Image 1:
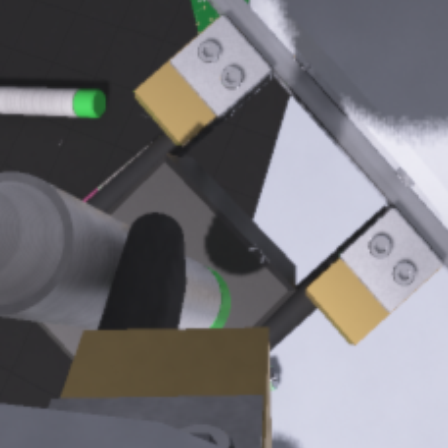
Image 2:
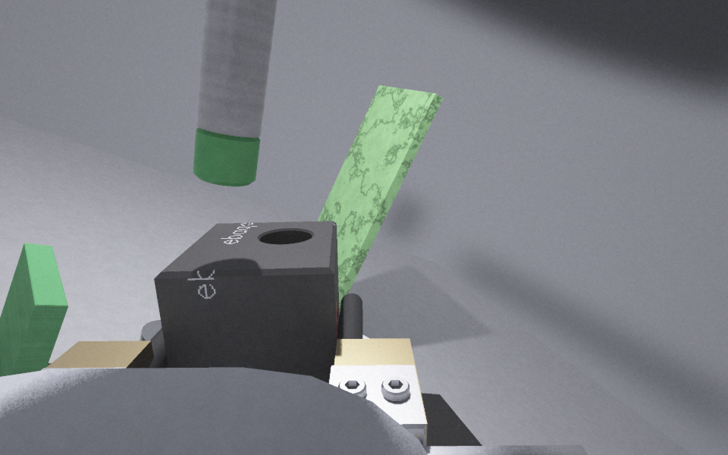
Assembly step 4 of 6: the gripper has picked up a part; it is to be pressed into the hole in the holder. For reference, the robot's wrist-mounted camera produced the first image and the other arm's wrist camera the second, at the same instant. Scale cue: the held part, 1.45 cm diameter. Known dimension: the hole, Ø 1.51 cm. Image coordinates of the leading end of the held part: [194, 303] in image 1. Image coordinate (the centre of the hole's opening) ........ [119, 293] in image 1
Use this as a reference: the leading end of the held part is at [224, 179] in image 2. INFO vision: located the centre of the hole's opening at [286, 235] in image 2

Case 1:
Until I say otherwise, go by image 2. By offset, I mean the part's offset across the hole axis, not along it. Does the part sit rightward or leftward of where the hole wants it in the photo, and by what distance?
Leftward, 15 mm
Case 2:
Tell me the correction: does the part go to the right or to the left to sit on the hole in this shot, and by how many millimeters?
To the right, 15 millimeters
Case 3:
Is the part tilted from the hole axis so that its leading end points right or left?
left
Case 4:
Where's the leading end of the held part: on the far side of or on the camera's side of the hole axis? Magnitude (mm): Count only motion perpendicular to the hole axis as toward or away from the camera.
10 mm to the camera's side
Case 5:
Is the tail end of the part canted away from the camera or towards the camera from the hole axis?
towards
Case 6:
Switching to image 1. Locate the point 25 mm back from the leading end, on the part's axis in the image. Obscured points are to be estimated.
[165, 294]
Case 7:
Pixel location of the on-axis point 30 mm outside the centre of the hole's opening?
[91, 313]
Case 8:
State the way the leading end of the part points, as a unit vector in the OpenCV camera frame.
[0.11, 0.28, 0.95]
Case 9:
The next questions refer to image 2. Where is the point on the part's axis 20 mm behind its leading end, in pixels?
[232, 94]
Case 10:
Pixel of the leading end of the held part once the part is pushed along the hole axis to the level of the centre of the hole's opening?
[232, 251]
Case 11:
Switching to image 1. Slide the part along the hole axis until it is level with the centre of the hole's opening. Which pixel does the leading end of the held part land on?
[203, 291]
